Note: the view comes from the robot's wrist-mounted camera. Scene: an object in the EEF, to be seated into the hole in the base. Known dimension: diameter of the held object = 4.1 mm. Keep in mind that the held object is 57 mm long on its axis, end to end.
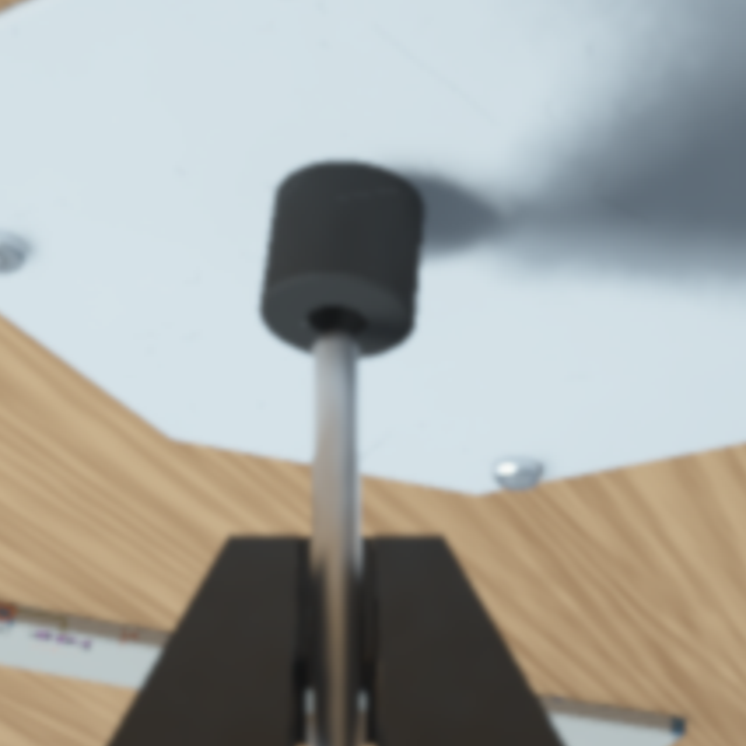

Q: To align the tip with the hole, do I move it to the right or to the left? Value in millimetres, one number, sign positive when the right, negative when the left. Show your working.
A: Tip at [336, 334], hole at [337, 321]
Gap along the axis ≈ 1.1 mm
Pushed straight in, it lands at [337, 325]
Its miss has a component of 0.6 px to the right
Scale that way ≈ 10.96 px/mm
Offset = 0.6 / 10.96 = 0.1 mm
Answer: -0.1

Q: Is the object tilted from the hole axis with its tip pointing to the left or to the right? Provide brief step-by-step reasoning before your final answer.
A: Tip at [336, 334]
30 mm back along its center line: [336, 642]
If it were straight, that would be at [303, 642]
The difference has a component of 32.3 px to the right
At about 12.07 px/mm, that's 32.3 / 12.07 = 2.7 mm
Its back end leans asin(2.7 / 30) = 5° that way, so its tip points to the left
Answer: left
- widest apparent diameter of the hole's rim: 61 px
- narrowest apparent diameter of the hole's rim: 32 px
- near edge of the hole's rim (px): [338, 304]
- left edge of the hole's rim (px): [306, 318]
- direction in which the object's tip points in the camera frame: [0.00, -0.89, 0.45]
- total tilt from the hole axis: 5 degrees
